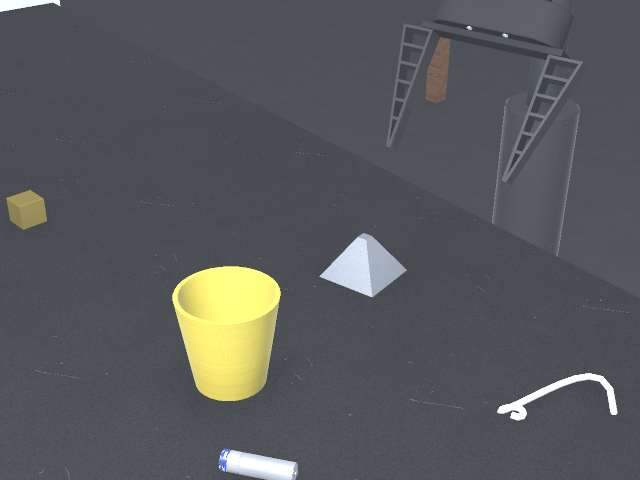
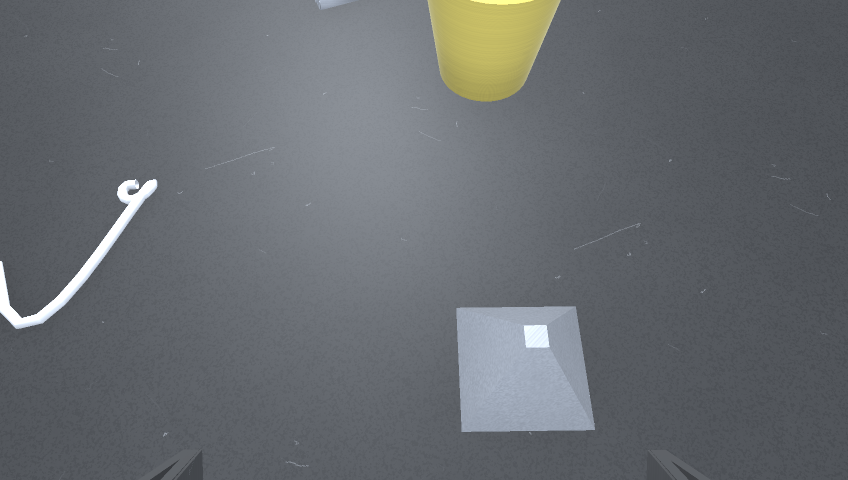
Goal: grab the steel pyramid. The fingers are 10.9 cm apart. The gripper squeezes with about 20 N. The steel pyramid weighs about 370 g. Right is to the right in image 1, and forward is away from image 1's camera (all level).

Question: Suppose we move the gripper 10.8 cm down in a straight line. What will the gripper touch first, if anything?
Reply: The table
